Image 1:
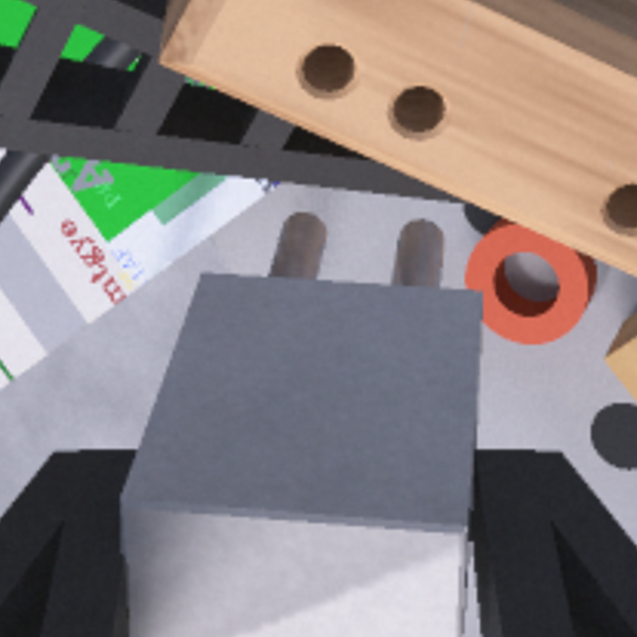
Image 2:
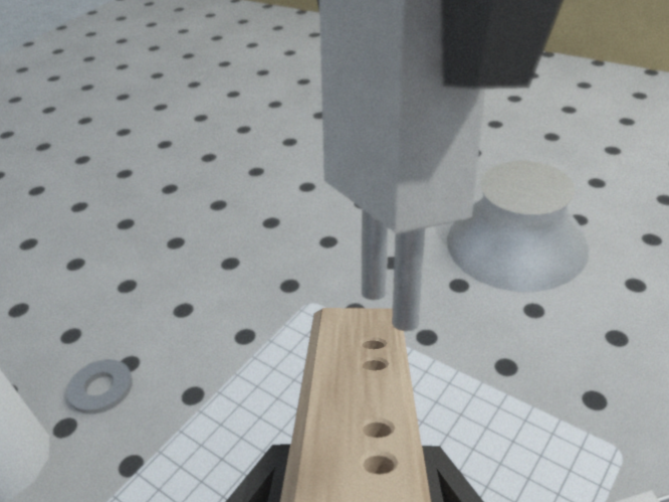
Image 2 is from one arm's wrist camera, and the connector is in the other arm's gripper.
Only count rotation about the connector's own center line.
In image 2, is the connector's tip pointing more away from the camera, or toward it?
away
